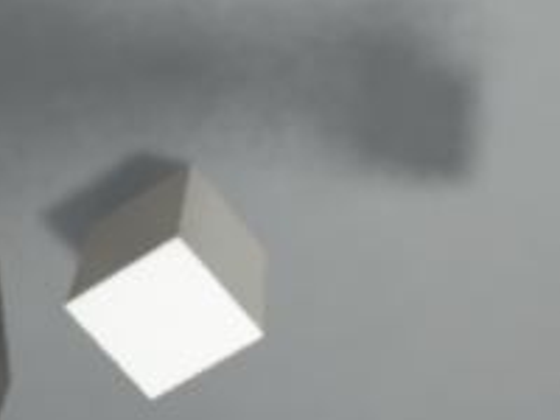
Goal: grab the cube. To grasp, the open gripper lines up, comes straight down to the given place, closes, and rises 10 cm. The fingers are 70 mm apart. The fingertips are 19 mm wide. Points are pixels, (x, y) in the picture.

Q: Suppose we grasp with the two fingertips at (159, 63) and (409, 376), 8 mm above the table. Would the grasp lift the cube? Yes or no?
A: No
